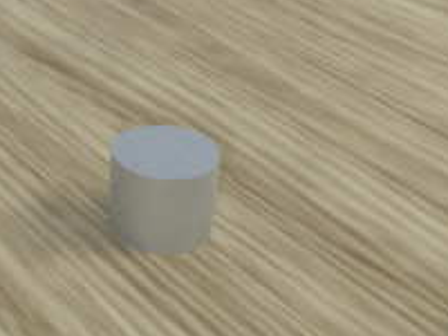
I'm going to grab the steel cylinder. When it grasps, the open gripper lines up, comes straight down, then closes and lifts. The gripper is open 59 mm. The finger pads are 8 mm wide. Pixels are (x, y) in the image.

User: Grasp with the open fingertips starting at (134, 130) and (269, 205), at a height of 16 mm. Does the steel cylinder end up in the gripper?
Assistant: No.
